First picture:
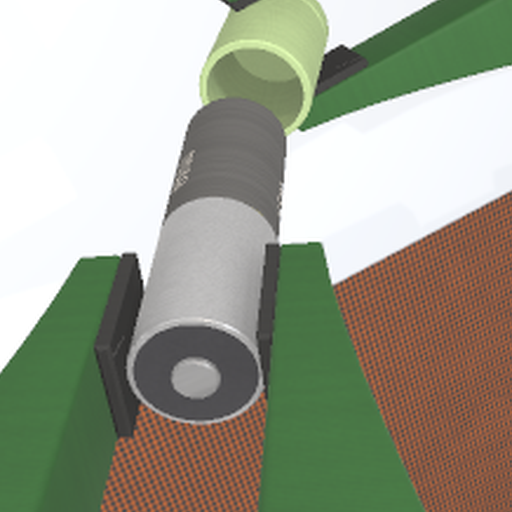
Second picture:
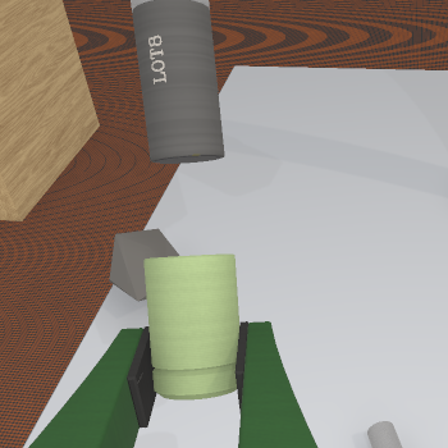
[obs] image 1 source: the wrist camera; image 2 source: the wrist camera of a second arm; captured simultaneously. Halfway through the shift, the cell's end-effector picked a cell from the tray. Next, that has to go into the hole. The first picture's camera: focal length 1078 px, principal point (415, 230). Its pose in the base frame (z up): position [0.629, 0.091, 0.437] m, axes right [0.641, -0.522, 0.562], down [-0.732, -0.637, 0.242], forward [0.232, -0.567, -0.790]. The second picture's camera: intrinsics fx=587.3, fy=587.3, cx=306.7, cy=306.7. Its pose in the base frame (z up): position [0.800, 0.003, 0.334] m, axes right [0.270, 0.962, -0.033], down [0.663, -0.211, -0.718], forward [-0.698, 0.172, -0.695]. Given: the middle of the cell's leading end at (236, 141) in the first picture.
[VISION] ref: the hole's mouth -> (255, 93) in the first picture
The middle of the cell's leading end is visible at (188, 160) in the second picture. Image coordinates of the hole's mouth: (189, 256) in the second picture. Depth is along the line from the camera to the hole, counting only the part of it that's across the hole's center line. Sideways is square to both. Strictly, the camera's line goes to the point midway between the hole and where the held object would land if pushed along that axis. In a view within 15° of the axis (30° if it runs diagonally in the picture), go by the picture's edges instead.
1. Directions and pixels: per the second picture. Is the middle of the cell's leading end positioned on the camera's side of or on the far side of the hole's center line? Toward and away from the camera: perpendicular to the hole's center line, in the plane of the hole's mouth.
Camera's side

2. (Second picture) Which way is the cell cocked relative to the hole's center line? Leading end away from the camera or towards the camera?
Away

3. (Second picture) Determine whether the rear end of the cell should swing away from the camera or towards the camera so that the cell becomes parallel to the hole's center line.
Away

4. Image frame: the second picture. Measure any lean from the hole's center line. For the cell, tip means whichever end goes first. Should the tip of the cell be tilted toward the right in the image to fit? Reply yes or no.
no
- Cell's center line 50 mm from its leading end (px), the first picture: (208, 306)
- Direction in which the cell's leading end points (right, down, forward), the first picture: [-0.06, -0.54, 0.84]
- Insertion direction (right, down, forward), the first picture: [0.04, -0.55, 0.83]
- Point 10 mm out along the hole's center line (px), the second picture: (187, 216)
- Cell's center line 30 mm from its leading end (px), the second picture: (173, 32)
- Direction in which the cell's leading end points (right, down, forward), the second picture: [0.08, 0.98, 0.17]
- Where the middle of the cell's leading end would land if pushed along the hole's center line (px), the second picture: (195, 256)
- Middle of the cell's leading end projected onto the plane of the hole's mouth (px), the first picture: (257, 84)

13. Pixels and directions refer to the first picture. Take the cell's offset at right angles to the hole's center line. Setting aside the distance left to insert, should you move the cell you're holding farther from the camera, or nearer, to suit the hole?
Farther

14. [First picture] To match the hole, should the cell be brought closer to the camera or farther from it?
Farther
